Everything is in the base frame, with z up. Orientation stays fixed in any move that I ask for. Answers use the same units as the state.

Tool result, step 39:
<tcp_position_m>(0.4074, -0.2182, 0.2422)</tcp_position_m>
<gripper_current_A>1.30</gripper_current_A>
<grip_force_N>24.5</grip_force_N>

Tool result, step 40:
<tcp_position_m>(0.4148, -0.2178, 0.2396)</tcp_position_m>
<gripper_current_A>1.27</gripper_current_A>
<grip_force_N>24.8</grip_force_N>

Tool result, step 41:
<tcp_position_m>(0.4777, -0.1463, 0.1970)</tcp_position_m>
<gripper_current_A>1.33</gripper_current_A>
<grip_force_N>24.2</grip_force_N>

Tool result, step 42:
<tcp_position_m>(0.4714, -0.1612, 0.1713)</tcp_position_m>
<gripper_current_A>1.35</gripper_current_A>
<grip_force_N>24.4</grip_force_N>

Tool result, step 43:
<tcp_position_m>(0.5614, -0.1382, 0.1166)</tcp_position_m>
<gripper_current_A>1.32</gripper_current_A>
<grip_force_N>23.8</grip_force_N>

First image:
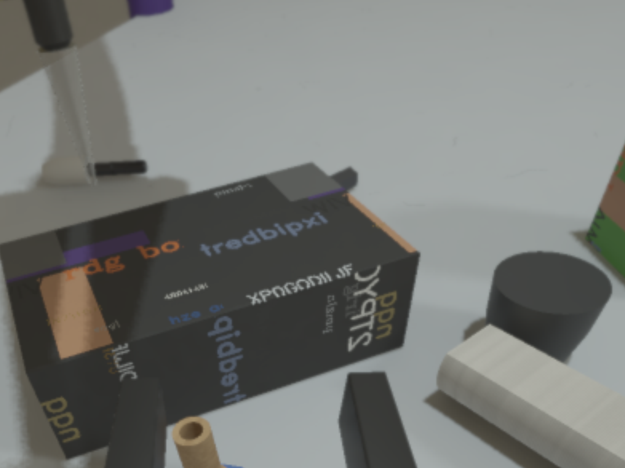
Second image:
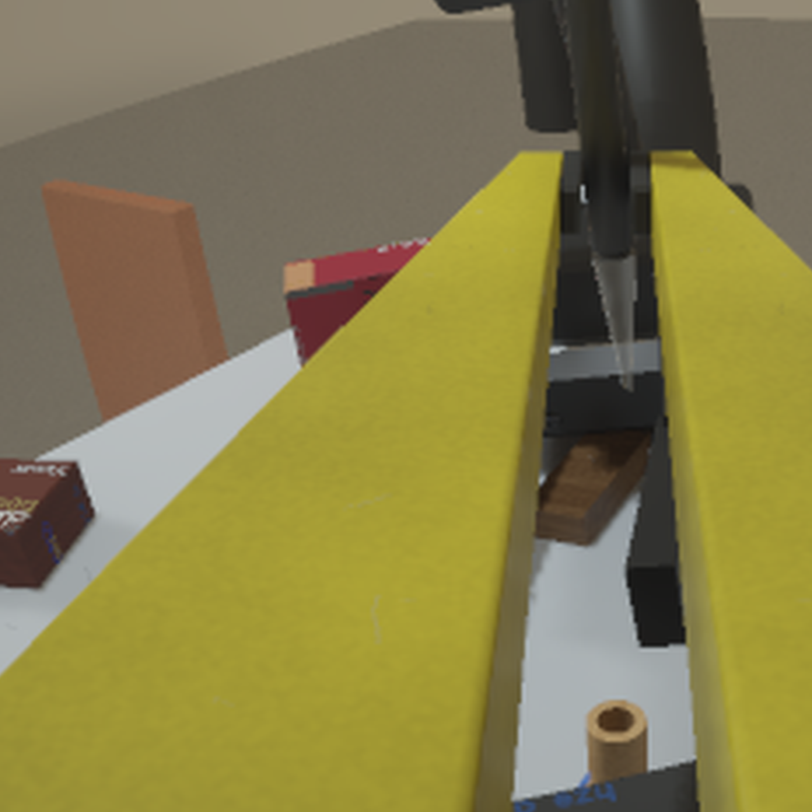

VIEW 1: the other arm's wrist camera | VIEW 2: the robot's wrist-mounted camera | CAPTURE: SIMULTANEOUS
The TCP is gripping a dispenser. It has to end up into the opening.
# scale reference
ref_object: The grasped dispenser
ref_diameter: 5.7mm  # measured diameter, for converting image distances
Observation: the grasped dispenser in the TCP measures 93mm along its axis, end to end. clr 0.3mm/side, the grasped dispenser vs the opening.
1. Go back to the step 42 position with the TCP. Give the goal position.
(0.4714, -0.1612, 0.1713)
